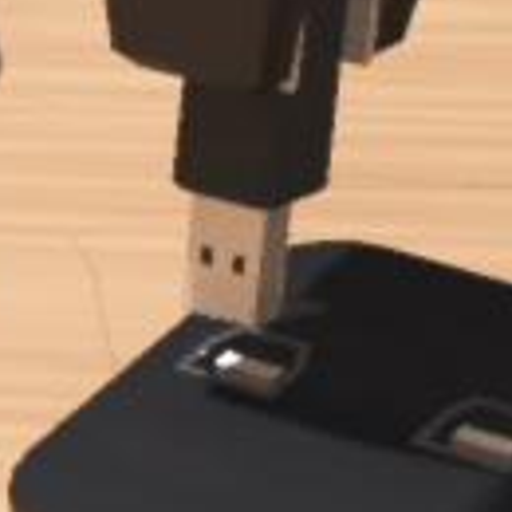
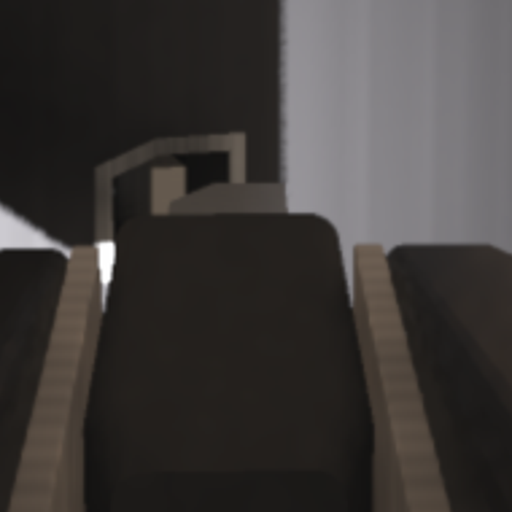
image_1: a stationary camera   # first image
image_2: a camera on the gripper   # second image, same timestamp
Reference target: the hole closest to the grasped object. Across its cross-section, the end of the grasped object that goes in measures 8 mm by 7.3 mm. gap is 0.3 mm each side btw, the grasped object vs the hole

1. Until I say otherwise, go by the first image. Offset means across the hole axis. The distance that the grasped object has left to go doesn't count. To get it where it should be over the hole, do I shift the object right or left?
right
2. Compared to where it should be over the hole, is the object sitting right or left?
left
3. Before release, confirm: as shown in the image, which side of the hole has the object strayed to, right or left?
Left
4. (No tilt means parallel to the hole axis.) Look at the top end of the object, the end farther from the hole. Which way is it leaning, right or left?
Right
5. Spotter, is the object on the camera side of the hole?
Yes
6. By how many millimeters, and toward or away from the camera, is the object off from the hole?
1.7 mm toward the camera.
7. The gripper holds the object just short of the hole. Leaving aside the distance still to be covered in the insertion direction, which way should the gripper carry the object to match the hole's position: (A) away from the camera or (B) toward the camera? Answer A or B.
A
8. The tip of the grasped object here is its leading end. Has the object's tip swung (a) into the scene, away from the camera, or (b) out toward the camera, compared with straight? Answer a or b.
b
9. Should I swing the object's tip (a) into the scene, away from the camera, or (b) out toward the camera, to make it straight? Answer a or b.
a
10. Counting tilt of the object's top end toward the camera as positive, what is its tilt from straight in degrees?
-13.3°
